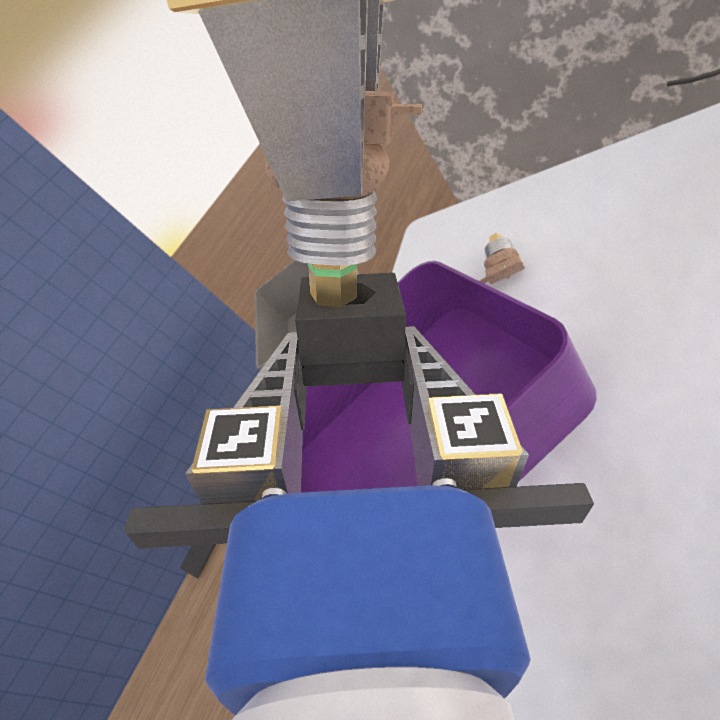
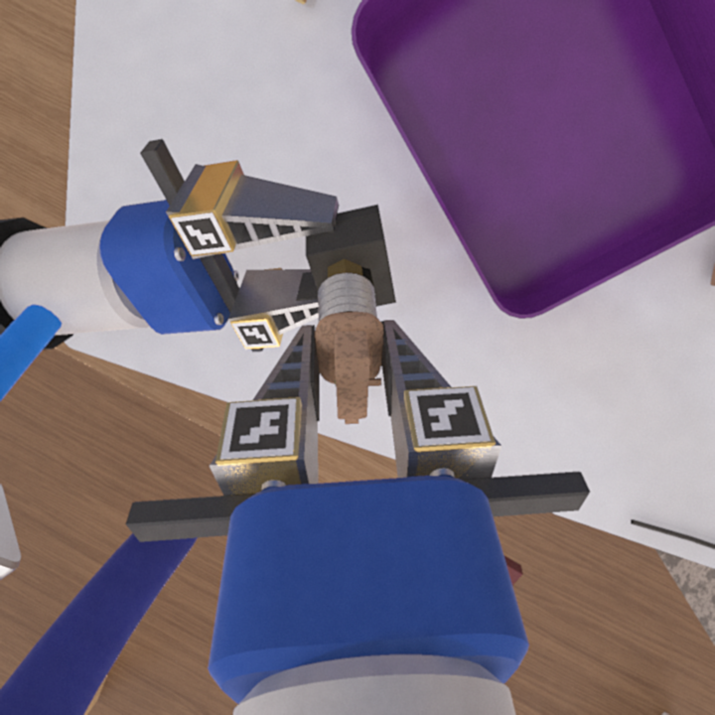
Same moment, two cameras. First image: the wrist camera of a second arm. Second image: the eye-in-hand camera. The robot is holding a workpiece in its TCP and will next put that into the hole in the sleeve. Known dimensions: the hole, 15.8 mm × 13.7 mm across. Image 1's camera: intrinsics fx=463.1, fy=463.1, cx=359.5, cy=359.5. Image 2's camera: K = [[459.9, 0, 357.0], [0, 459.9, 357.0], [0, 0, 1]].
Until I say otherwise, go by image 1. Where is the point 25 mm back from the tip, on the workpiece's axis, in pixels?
[330, 209]
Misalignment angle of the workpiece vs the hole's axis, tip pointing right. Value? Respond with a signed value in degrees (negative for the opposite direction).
-2
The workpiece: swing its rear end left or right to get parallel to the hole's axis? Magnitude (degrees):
Left, 2°
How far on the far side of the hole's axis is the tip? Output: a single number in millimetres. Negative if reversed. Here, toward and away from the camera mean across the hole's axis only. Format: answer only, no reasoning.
-2
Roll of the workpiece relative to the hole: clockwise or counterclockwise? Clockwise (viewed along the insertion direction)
Clockwise
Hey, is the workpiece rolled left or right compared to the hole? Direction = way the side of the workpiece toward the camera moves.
Left
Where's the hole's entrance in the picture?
[349, 293]
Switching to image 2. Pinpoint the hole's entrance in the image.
[353, 281]
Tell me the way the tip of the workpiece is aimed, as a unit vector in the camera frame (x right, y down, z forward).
[-0.06, -0.77, 0.63]
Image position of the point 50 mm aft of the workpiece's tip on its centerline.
[352, 388]
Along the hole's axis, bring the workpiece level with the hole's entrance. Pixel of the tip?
[344, 272]
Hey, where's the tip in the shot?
[344, 273]
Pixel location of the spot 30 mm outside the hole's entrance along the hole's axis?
[360, 341]
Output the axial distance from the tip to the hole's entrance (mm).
0 mm
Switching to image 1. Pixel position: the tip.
[333, 296]
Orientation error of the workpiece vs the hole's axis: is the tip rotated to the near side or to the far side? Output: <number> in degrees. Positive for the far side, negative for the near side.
+1
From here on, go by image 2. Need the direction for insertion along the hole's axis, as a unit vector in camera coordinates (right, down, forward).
[-0.07, -0.75, 0.66]
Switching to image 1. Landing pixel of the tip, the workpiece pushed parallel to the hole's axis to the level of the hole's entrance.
[333, 298]
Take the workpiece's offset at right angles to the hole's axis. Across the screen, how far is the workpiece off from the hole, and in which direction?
5 mm to the left
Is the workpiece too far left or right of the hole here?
left
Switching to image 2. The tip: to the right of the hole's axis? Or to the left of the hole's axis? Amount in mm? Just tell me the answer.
Left, 3 mm
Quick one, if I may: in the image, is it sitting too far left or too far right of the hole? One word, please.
left
